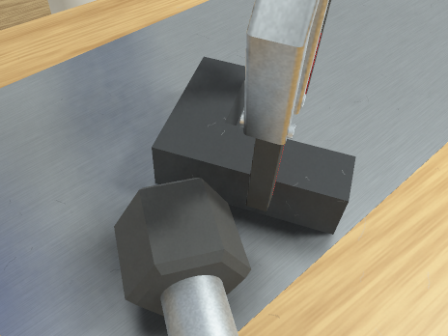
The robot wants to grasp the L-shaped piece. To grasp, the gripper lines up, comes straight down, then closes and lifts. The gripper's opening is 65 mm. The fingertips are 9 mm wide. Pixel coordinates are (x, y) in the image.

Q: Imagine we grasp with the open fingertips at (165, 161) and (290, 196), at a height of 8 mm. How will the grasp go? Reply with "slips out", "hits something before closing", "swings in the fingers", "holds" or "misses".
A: hits something before closing
